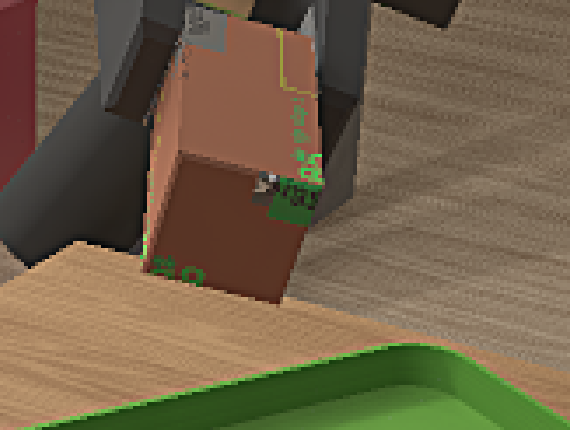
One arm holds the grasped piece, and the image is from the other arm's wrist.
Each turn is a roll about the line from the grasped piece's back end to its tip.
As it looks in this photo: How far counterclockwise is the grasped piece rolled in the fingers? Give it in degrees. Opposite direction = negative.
6
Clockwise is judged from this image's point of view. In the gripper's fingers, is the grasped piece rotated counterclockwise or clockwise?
counterclockwise
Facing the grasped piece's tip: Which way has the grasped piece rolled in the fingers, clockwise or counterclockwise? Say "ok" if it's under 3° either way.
counterclockwise
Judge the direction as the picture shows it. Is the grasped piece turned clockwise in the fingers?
no
